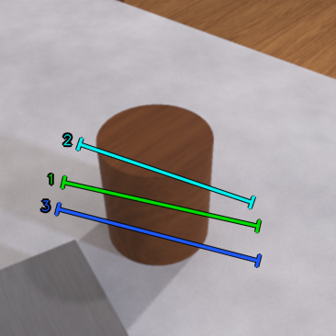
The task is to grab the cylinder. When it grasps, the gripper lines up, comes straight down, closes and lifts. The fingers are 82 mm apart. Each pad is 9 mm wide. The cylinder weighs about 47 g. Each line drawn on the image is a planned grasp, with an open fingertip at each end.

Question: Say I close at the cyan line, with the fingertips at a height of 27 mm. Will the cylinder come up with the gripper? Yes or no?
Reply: Yes
